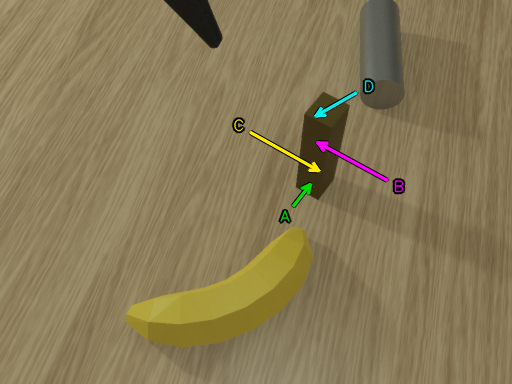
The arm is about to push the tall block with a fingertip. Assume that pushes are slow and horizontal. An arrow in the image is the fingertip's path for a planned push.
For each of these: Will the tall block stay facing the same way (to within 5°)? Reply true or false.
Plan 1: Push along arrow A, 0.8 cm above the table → true
